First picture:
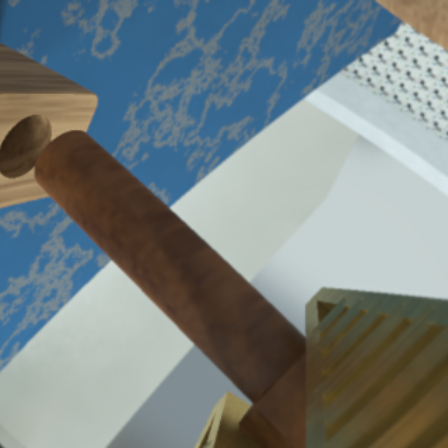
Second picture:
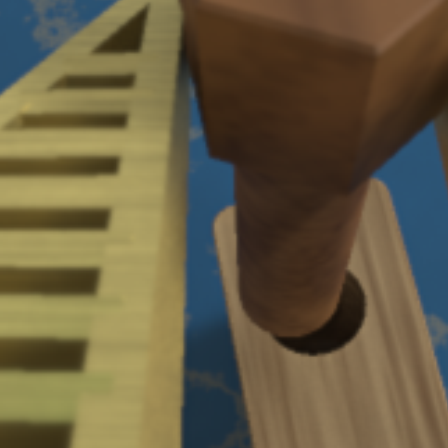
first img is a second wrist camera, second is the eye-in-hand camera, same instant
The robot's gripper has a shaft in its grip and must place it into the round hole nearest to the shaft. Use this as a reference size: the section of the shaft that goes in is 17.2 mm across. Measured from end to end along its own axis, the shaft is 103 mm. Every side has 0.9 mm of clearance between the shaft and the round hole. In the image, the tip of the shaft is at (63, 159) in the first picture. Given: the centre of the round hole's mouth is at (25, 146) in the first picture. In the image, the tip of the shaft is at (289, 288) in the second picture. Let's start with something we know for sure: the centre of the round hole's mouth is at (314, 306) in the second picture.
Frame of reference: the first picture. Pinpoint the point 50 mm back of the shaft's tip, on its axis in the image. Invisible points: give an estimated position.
(201, 293)
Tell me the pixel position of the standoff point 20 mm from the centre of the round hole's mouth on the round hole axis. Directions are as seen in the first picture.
(76, 181)
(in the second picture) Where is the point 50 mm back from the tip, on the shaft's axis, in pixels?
(302, 170)
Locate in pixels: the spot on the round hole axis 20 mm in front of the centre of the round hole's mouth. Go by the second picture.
(307, 262)
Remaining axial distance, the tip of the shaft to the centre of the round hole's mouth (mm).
14.9 mm
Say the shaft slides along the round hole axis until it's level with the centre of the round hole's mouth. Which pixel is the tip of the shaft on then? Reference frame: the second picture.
(295, 319)
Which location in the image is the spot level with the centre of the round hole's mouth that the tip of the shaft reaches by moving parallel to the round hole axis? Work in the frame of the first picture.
(25, 134)
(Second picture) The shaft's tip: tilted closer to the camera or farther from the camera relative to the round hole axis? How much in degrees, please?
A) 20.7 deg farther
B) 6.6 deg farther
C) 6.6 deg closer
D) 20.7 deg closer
B
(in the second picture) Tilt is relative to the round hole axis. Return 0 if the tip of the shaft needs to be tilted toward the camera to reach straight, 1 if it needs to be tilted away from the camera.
0
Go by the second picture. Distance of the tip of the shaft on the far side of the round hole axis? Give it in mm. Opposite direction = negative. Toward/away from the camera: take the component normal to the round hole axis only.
-1.8
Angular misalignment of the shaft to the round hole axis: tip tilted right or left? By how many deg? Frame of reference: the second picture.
Left, 5.4 deg
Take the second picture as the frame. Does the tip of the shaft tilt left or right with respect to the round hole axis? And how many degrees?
Left, 5.4 deg
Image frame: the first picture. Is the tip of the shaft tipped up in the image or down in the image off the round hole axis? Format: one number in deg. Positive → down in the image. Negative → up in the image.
-7.7
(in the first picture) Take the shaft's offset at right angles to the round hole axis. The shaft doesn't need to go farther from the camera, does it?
Yes, it does.
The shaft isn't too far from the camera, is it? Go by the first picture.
No, it isn't.
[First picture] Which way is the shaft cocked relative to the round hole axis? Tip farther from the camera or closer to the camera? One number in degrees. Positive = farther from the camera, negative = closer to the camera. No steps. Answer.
3.7
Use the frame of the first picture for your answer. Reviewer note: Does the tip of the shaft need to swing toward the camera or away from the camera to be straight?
The tip needs to swing 3.7° toward the camera.
